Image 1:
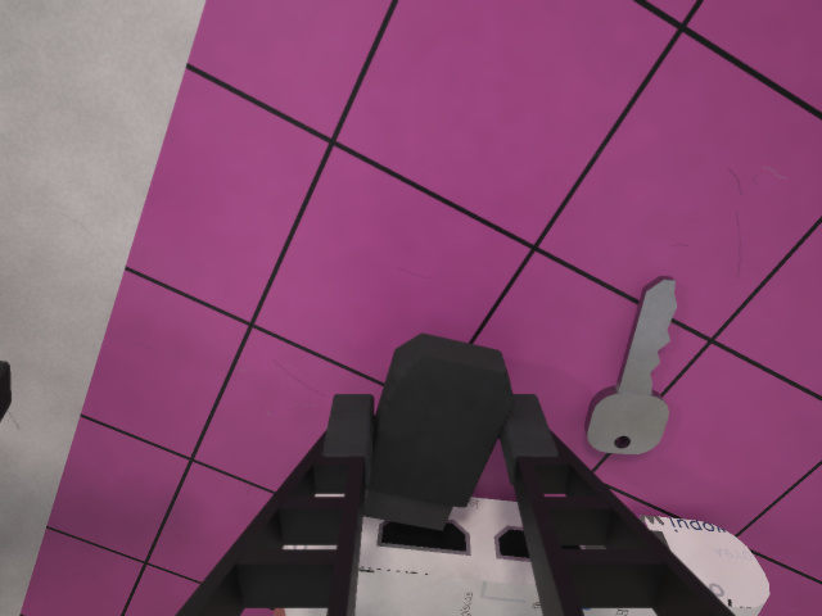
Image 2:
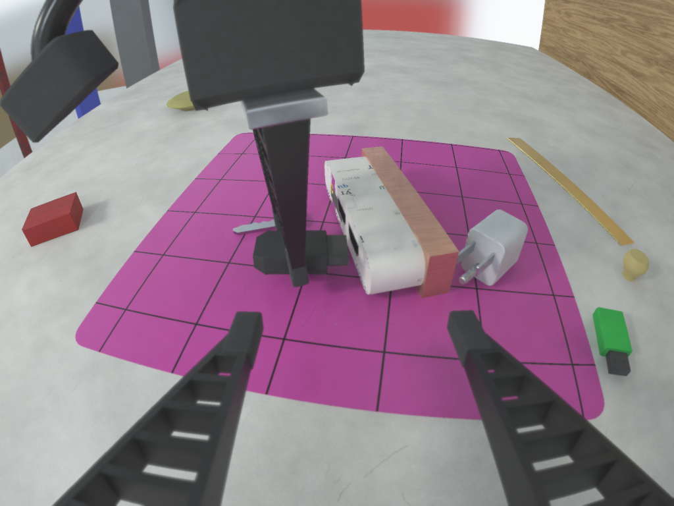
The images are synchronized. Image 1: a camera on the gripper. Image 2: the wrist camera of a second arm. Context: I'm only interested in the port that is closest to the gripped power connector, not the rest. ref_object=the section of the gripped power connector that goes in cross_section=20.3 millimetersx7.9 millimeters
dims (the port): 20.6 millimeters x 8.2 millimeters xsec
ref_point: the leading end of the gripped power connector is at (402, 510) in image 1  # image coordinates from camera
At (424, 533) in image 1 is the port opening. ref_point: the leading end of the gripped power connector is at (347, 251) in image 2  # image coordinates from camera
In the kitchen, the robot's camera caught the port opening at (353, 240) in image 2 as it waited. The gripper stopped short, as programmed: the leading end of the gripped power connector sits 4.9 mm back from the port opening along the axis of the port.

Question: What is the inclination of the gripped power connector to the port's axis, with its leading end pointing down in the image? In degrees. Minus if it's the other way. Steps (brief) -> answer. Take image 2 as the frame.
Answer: Leading end at (347, 251)
30 mm back along its center line: (291, 251)
If it were straight, that would be at (291, 260)
The difference has a component of 8.4 px up in the image
At about 1.89 px/mm, that's 8.4 / 1.89 = 4.4 mm
Its back end leans asin(4.4 / 30) = 8° that way, so its leading end points down in the image
Final answer: +8
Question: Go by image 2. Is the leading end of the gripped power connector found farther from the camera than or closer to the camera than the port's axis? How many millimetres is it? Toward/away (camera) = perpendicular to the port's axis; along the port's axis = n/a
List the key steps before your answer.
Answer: Image 2: leading end at (347, 251), port at (353, 240)
Image 1: leading end at (402, 510), port at (424, 533)
Let g be the gap along the axis, d the offset away from image 2's camera, and s the offset downward in image 2
s ≈ 5.4 mm
In image 2 it looks 4.1 mm out along the axis: 0.98 g + 0.2 d = 4.1
In image 1 it looks -6.2 mm across the axis (right is positive): 0.69 d - 0.72 s = -6.2
Solving: g = 4.9 mm, d = -3.4 mm
Final answer: Closer, 3.4 mm
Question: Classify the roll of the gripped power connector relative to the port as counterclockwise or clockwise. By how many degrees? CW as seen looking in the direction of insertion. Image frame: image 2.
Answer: Counterclockwise, 3°
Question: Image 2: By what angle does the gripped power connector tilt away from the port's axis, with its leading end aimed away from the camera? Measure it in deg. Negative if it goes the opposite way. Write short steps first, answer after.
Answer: If it were straight, the gripped power connector would be seen about 80° from end-on
It's seen about 85° from end-on
Its back end leans 85 - 80 = 5° farther from the camera, so its leading end points closer to the camera
Final answer: -5
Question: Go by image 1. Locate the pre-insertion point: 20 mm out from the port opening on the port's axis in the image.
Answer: (433, 472)
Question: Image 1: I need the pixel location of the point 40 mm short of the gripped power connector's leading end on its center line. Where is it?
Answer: (449, 387)
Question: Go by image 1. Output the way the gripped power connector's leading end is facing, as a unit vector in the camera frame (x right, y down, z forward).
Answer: [-0.25, 0.83, 0.49]
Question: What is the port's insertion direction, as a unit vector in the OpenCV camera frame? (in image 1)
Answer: [-0.09, 0.89, 0.45]
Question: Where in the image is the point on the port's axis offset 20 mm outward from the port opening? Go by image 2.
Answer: (317, 246)
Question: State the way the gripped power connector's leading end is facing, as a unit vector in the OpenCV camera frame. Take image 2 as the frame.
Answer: [1.00, 0.00, 0.06]
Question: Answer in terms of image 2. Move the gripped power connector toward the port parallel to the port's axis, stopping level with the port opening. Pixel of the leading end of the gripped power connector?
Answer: (356, 250)
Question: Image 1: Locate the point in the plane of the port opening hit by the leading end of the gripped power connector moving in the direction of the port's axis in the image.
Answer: (400, 524)
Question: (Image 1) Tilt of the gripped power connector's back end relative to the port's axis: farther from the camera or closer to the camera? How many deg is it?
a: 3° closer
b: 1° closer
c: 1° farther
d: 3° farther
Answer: a
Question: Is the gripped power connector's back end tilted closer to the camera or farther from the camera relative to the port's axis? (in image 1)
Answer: Closer
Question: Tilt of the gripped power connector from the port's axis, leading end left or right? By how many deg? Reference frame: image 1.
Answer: Left, 10°
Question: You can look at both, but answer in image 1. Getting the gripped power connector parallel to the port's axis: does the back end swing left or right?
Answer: Left
